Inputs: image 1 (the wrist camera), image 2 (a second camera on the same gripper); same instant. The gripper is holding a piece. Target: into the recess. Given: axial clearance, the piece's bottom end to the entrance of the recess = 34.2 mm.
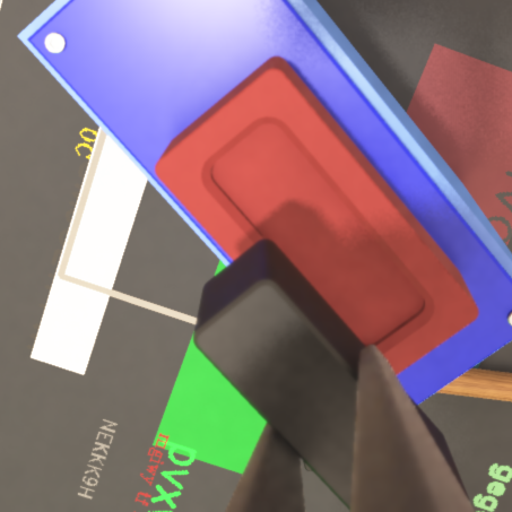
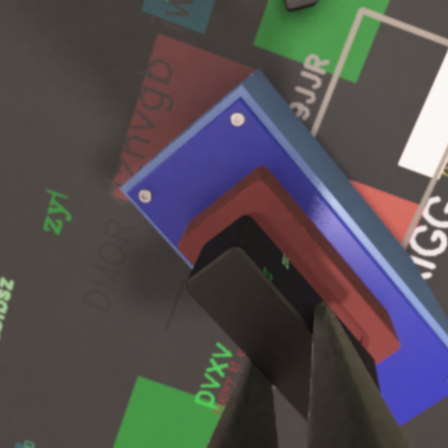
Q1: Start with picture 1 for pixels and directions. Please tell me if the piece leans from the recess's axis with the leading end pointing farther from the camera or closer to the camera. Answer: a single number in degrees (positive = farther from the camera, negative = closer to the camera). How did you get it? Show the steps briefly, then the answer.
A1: Leading end at (326, 365)
20 mm back along its center line: (335, 417)
If it were straight, that would be at (330, 422)
The difference has a component of 3.9 px closer to the camera
At about 4.88 px/mm, that's 3.9 / 4.88 = 0.8 mm
Its tail end leans asin(0.8 / 20) = 2° that way, so its leading end points farther from the camera
Answer: 2

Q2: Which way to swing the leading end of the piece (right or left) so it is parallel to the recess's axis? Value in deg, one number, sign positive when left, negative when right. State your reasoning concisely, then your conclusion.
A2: Leading end at (326, 365)
20 mm back along its center line: (335, 417)
If it were straight, that would be at (330, 422)
The difference has a component of 5.1 px right
At about 5.59 px/mm, that's 5.1 / 5.59 = 0.9 mm
Its tail end leans asin(0.9 / 20) = 3° that way, so its leading end points left
Answer: -3

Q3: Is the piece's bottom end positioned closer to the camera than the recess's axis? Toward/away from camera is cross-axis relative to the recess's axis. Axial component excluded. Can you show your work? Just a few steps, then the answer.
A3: Picture 1: leading end at (326, 365), recess at (320, 243)
Picture 2: leading end at (290, 305), recess at (290, 296)
Let g be the gap along the axis, d the offset away from picture 1's camera, and s the offset to the right in picture 1
s ≈ -0.5 mm
In picture 1 it looks 24.8 mm out along the axis: 0.36 g + 0.93 d = 24.8
In picture 2 it looks 2.6 mm out along the axis: 0.43 g - 0.9 d + 0.04 s = 2.6
Solving: g = 34.2 mm, d = 13.4 mm
Answer: No
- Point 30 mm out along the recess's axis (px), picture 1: (324, 295)
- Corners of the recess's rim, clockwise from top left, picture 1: (202, 173), (270, 118), (432, 310), (366, 357)
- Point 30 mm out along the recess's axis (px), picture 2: (291, 341)
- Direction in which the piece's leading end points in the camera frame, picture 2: [0.09, -0.30, 0.95]
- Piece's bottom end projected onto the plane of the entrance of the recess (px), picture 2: (289, 260)
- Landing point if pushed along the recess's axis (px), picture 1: (321, 295)
